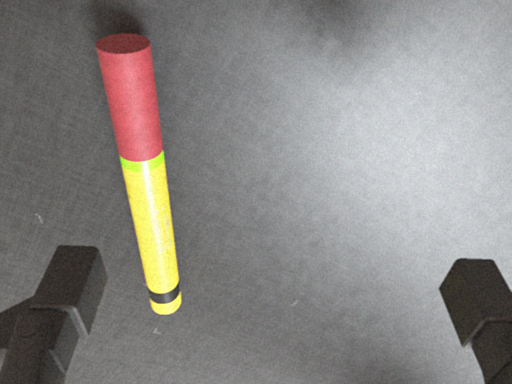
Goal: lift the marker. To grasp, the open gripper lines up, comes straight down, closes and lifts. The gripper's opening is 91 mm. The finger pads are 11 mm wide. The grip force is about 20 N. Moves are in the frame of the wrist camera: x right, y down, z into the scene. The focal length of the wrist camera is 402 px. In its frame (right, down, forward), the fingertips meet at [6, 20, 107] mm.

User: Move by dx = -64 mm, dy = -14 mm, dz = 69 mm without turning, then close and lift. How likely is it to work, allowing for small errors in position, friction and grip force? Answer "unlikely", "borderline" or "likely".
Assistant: likely
